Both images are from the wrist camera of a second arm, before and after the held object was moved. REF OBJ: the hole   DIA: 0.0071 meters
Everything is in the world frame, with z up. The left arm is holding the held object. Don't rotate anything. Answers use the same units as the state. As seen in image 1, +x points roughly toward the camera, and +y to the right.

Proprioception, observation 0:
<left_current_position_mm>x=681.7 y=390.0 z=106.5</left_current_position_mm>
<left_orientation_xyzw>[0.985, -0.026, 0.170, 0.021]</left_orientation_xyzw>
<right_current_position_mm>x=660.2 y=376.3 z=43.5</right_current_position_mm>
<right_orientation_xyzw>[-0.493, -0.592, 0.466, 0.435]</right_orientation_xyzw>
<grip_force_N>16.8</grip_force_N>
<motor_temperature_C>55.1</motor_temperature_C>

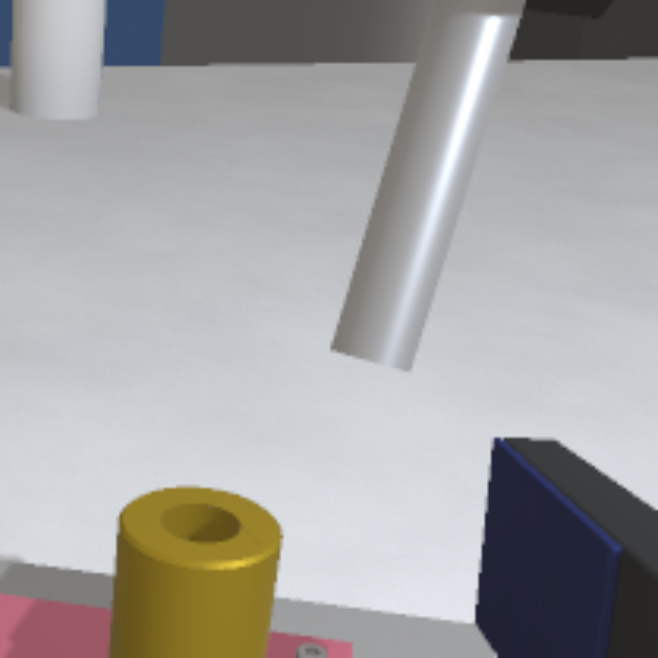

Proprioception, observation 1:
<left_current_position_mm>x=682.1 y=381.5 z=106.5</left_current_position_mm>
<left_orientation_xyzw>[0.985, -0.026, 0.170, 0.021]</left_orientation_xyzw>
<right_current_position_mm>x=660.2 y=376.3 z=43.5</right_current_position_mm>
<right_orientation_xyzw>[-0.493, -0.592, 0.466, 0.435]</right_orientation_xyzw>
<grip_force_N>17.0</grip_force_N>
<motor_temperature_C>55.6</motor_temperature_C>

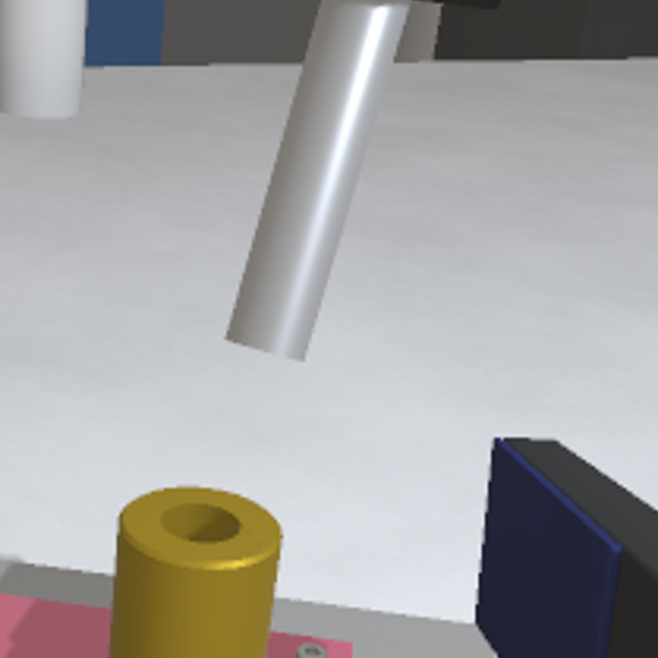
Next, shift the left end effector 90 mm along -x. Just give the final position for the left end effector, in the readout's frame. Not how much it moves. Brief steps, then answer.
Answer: Now at x=682.1 y=381.5 z=106.5
Move by x=-90.0 y=0.0 z=0.0
x: 682.1 - 90.0 = 592.1
y: 381.5 + 0.0 = 381.5
z: 106.5 + 0.0 = 106.5
Answer: x=592.1 y=381.5 z=106.5

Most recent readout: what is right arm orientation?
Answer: [-0.493, -0.592, 0.466, 0.435]

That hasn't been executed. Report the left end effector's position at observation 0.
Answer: x=681.7 y=390.0 z=106.5
